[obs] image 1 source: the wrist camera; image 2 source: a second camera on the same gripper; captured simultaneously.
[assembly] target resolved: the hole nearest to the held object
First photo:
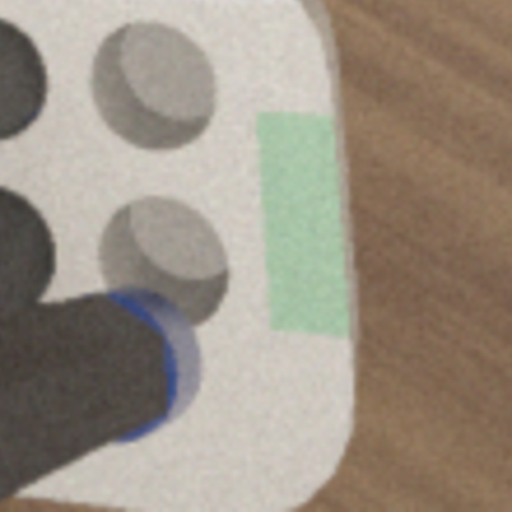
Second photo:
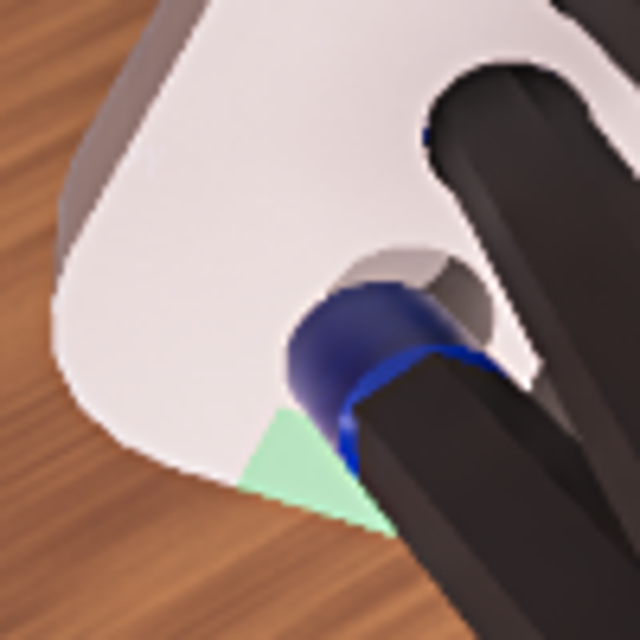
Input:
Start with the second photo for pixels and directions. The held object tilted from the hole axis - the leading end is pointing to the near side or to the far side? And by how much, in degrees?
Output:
Near side, 4 degrees

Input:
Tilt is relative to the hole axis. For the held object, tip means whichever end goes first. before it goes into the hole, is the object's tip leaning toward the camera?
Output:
yes

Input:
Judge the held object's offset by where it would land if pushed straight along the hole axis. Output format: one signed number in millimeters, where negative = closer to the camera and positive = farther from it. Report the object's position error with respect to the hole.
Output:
-3.4

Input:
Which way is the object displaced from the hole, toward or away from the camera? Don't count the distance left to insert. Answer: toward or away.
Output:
toward

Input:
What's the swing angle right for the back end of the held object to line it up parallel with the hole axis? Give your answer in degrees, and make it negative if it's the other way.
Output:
-9

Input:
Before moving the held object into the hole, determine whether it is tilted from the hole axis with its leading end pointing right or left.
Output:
Left
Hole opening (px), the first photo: (163, 263)
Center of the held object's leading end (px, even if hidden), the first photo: (139, 356)
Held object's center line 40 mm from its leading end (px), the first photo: (27, 394)
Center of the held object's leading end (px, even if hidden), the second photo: (369, 352)
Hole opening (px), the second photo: (408, 321)
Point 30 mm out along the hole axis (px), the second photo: (467, 475)
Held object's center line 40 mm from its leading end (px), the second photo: (593, 608)
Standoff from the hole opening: 13.9 mm
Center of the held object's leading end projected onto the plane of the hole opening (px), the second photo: (349, 288)
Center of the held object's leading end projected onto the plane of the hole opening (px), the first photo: (158, 317)
